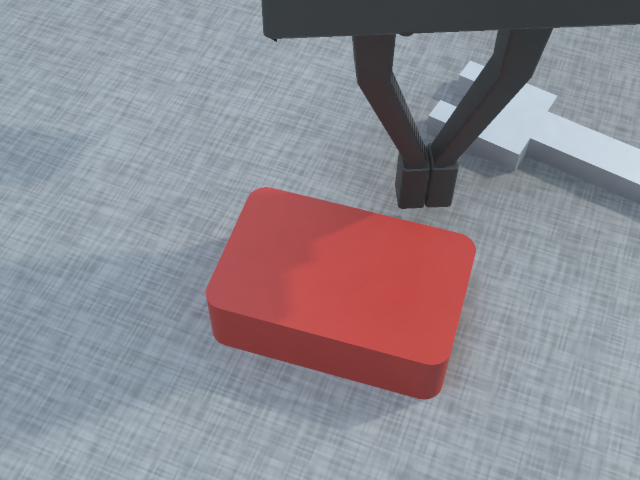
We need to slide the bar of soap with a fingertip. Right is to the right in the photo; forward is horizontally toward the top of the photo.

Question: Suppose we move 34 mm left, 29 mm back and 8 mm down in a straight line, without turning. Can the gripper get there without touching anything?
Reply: No.
